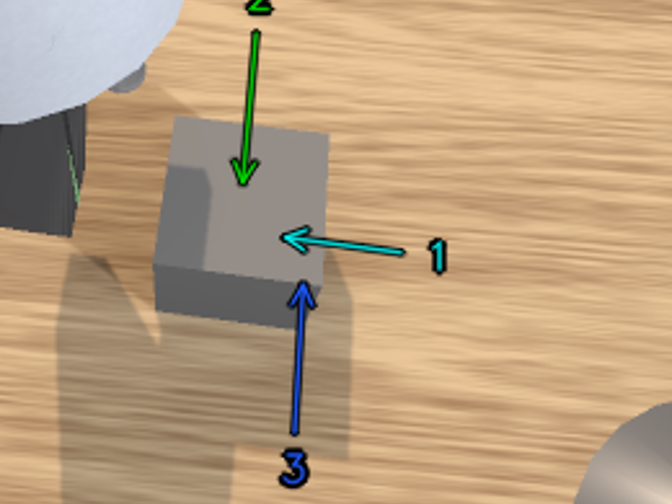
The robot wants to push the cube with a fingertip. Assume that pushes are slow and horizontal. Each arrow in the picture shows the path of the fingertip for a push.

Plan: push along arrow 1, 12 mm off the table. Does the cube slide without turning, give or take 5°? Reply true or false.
true
